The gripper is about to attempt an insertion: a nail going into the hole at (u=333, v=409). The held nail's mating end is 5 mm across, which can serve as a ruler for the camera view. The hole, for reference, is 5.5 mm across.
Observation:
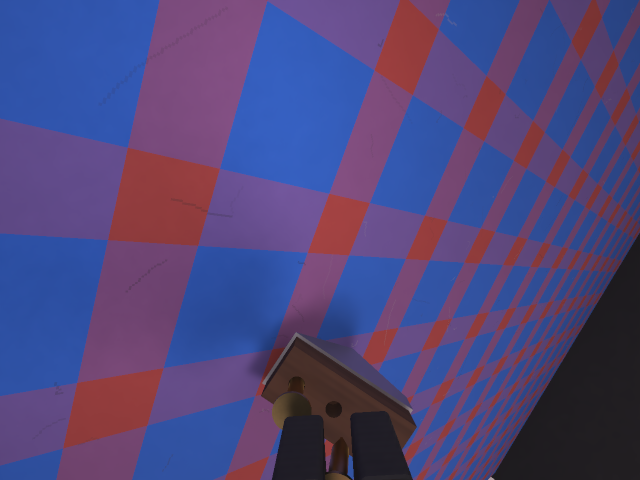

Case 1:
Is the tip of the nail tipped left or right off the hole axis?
Right
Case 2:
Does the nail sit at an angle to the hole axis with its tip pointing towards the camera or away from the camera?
Away
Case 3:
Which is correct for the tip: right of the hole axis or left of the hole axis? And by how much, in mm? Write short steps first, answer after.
Tip at (341,438), hole at (333,409)
Gap along the axis ≈ 7.7 mm
Pushed straight in, it lands at (340,425)
Its miss has a component of 5.6 px right
Scale that way ≈ 3.06 px/mm
Offset = 5.6 / 3.06 = 1.8 mm
Answer: Right, 1.8 mm
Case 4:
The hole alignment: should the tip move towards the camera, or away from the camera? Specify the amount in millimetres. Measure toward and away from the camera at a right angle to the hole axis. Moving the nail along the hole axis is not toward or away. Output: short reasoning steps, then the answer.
Tip at (341,438), hole at (333,409)
Gap along the axis ≈ 7.7 mm
Pushed straight in, it lands at (340,425)
Its miss has a component of 16.2 px away from the camera
Scale that way ≈ 3.06 px/mm
Offset = 16.2 / 3.06 = 5.3 mm
Answer: Towards, 5.3 mm
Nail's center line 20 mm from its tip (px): (337,476)
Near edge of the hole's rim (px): (333,401)
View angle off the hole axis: 25°
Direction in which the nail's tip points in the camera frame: [0.11, 0.07, 0.99]
